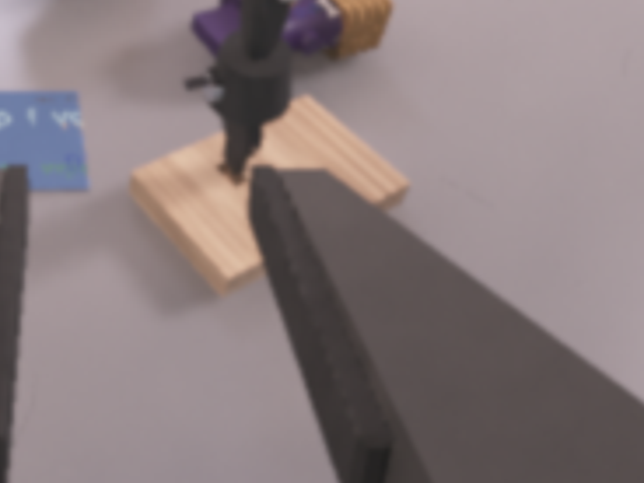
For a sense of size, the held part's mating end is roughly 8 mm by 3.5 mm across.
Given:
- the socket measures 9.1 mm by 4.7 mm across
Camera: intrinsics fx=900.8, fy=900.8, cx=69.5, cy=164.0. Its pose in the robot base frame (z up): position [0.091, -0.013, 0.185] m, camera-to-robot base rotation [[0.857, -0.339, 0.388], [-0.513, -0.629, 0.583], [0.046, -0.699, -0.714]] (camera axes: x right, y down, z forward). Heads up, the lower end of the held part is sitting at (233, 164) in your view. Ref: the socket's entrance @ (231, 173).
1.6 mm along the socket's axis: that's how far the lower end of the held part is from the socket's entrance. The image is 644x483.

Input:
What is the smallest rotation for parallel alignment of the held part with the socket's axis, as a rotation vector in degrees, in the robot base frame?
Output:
[-3, 5, 0]

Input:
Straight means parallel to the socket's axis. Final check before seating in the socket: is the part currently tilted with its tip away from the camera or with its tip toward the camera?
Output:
It is tilted with its tip 6° away from the camera.

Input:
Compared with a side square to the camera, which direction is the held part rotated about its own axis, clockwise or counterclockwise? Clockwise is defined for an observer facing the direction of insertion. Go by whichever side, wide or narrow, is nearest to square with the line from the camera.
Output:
counterclockwise

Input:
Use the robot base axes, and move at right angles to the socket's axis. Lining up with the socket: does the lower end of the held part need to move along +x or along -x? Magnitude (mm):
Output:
-x, 1.1 mm

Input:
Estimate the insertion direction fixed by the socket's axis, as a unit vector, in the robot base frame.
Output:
[0.00, 0.00, -1.00]

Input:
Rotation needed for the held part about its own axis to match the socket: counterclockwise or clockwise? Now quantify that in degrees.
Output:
Can't tell exactly from this view: probably between 14 degrees clockwise and 26 degrees counterclockwise. I'd look again from closer, or from another side.

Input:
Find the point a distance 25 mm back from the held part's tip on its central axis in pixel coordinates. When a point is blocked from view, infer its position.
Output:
(246, 102)

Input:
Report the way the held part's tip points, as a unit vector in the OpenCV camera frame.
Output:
[0.01, 0.64, 0.77]

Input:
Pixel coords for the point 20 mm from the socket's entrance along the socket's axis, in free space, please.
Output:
(245, 119)

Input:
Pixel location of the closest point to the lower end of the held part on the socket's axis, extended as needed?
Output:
(233, 169)

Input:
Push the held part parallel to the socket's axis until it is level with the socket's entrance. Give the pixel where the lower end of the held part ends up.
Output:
(232, 168)

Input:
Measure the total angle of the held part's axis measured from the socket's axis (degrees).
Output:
6 degrees
